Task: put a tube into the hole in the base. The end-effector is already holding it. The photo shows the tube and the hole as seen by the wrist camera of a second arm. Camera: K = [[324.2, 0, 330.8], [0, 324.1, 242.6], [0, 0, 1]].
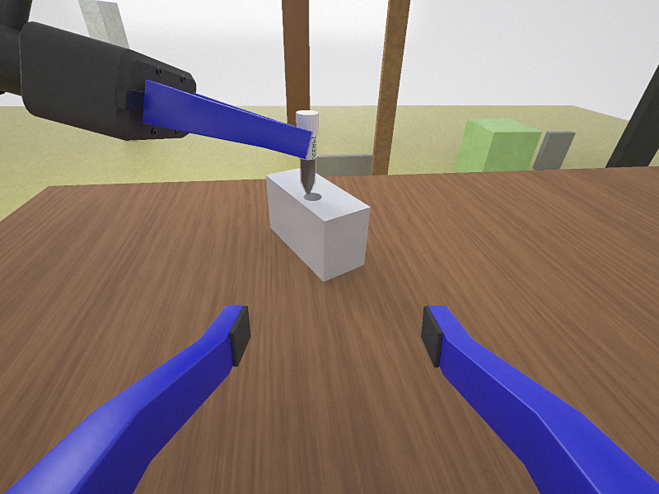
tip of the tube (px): [308, 194]
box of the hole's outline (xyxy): [303, 192, 321, 200]
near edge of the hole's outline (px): [312, 200]
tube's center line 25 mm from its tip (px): [307, 163]
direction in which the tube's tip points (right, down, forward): [-0.03, 0.84, 0.55]

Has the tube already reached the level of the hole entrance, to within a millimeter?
no
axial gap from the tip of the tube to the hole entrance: 3.0 mm
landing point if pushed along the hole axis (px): [308, 198]
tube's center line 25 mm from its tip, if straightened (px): [307, 164]

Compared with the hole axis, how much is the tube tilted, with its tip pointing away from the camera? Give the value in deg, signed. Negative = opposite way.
-1

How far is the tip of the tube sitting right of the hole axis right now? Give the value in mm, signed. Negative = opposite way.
-3.6

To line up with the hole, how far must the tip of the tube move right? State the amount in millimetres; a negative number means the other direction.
3.6

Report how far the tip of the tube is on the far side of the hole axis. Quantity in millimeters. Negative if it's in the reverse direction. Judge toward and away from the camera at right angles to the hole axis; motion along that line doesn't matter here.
-2.4
